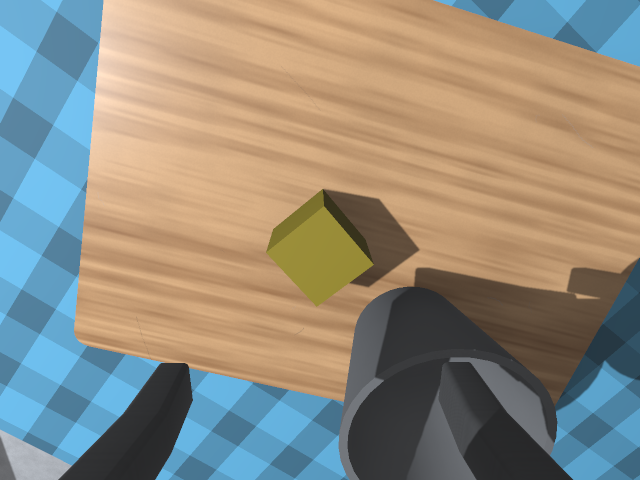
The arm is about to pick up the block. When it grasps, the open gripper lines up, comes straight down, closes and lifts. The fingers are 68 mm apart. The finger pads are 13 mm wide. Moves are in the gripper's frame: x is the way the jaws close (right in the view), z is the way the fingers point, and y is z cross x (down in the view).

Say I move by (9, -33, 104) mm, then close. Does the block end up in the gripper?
No

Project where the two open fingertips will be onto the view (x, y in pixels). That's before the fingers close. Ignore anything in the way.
(264, 184) and (406, 184)

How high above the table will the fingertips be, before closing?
5 mm
